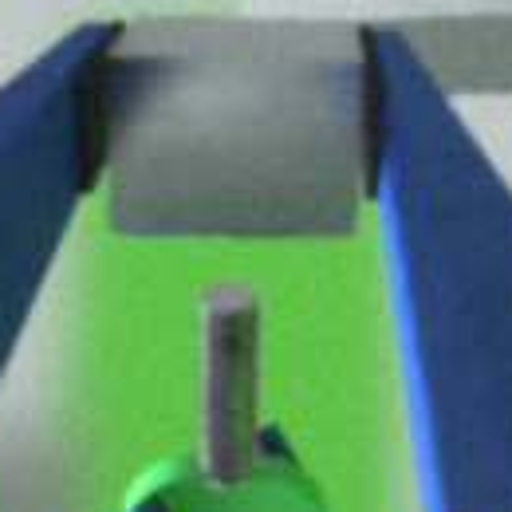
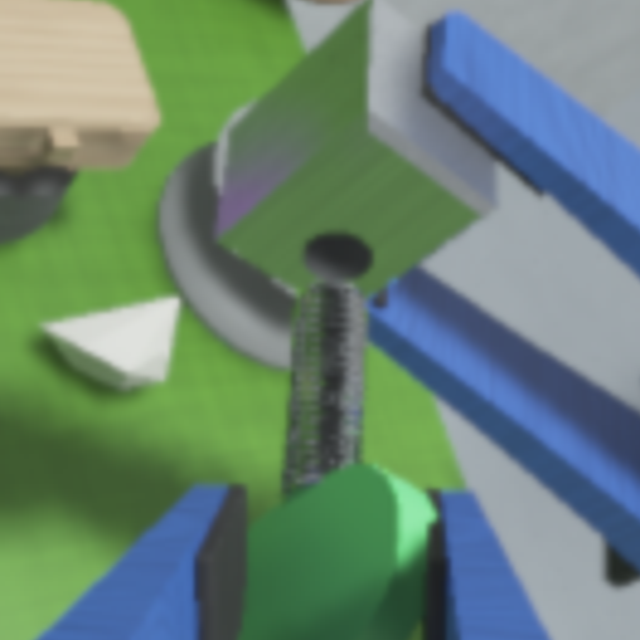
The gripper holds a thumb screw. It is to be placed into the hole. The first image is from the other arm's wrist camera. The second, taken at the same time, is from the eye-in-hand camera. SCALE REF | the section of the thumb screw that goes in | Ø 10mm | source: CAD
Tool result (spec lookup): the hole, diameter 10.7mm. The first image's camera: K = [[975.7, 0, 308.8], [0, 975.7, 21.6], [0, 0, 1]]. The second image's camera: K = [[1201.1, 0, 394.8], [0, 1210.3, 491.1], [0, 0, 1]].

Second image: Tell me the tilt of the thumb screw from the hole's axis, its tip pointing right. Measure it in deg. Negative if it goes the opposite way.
0
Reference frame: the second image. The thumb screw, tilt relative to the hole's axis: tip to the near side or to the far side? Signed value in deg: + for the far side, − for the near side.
0
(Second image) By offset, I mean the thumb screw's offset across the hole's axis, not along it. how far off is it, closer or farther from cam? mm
closer, 9 mm
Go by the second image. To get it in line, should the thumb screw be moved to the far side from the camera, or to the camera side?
To the far side from the camera, 9 mm.
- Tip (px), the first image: [229, 294]
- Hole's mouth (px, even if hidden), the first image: [274, 210]
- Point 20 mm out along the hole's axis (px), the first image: [271, 332]
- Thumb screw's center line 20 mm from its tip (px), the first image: [227, 406]
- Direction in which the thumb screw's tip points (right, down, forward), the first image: [0.03, -0.97, -0.22]
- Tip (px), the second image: [331, 303]
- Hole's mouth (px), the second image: [337, 257]
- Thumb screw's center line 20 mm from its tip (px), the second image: [324, 424]
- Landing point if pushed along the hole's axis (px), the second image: [337, 210]
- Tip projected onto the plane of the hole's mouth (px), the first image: [230, 193]
